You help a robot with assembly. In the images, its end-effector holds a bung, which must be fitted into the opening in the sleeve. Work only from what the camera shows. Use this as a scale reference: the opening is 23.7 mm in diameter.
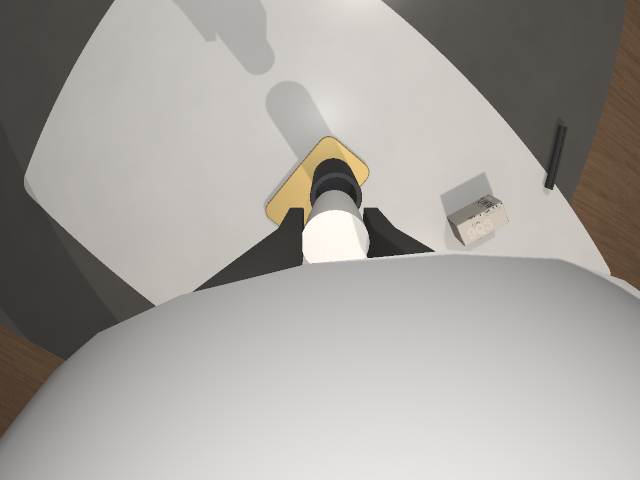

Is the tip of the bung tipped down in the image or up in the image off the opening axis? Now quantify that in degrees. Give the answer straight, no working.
0°

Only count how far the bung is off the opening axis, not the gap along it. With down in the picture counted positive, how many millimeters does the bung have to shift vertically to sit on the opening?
1.3 mm

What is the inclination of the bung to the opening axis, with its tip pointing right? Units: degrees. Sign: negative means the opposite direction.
+1

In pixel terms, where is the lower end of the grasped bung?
(334, 210)

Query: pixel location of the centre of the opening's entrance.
(336, 197)

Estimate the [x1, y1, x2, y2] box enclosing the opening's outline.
[315, 177, 356, 217]

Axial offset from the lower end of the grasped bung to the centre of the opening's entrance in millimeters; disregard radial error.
Hard to tell from nearly end-on: about 18 to 39 mm. A side view would settle it.

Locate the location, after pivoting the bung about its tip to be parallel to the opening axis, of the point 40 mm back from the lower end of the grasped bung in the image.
(337, 239)

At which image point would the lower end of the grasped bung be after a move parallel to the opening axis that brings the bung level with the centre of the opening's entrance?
(332, 195)

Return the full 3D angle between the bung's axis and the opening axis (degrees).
1°
